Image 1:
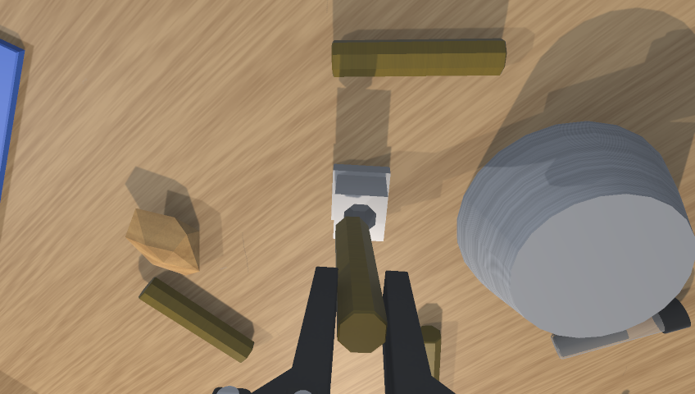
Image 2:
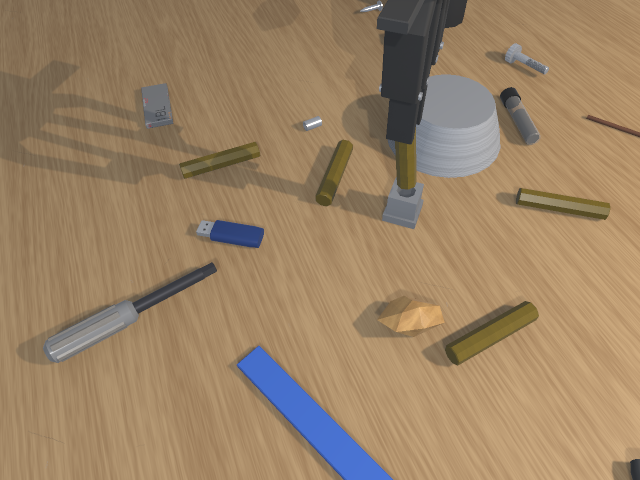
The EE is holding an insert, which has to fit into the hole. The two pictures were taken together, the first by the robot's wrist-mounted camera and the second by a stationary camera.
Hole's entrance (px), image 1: [359, 218]
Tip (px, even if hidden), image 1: [351, 231]
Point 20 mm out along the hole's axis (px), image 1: [359, 244]
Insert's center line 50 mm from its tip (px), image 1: [358, 297]
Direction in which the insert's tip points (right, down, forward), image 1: [-0.03, -0.33, 0.94]
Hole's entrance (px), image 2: [406, 190]
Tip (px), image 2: [406, 183]
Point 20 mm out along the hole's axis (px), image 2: [409, 171]
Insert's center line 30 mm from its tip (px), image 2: [405, 151]
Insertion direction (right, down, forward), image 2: [0.01, 0.61, 0.79]
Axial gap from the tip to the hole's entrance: 0.0105 m
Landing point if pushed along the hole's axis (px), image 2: [405, 193]
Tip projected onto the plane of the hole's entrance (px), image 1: [352, 218]
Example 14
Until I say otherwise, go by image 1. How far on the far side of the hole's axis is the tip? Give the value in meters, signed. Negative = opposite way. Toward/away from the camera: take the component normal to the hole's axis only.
0.0000
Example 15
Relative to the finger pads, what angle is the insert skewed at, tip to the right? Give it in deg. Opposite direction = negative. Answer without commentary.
-3
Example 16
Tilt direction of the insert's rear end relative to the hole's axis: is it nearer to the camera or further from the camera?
Nearer
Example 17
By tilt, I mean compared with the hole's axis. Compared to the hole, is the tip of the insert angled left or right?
Left.
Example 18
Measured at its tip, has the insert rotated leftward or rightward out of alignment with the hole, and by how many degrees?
Leftward, 4°
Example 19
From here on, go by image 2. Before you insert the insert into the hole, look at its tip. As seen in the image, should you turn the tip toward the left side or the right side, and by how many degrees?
The left side, 8 degrees
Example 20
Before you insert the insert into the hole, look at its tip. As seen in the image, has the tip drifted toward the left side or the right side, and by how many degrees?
The right side, 8 degrees
